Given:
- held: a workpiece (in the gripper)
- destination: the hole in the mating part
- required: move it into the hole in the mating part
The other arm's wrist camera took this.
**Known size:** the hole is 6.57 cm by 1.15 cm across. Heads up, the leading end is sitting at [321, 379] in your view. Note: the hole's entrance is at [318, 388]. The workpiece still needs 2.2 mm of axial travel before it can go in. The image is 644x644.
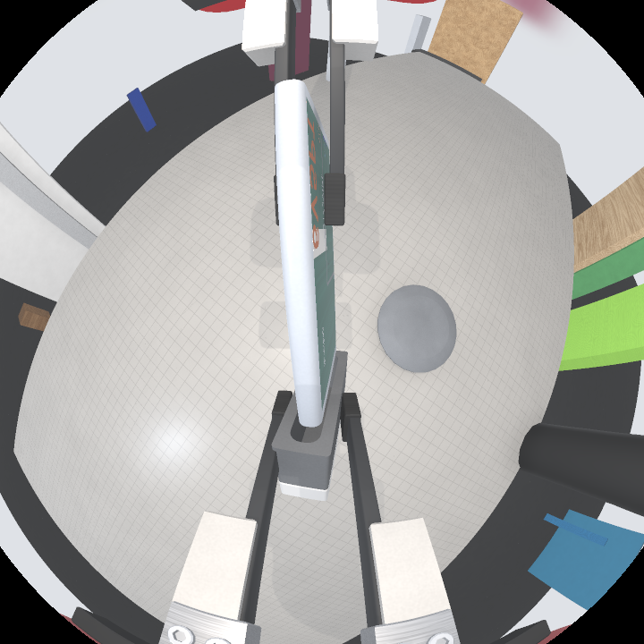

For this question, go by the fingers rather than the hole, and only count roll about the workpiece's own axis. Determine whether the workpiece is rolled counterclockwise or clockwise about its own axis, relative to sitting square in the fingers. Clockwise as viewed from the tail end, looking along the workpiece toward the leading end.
clockwise

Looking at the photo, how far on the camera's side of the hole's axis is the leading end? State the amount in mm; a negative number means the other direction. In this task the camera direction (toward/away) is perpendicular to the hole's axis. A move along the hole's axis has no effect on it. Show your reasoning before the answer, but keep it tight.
Leading end at [321, 379], hole at [318, 388]
Gap along the axis ≈ 2.2 mm
Pushed straight in, it lands at [321, 383]
Its miss has a component of 5.2 px away from the camera
Scale that way ≈ 1.28 px/mm
Offset = 5.2 / 1.28 = 4.1 mm
So: -4.1

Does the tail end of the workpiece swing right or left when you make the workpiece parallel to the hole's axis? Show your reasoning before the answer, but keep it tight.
Leading end at [321, 379]
50 mm back along its center line: [315, 272]
If it were straight, that would be at [323, 272]
The difference has a component of 7.5 px left
At about 2.57 px/mm, that's 7.5 / 2.57 = 2.9 mm
Its tail end leans asin(2.9 / 50) = 3° that way, so its leading end points right
So: right

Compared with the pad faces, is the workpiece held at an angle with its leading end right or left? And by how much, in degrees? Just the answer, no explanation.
right, 3 degrees
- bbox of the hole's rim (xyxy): [290, 354, 338, 441]
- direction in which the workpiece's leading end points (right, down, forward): [0.04, 0.93, 0.37]
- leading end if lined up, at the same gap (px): [319, 384]
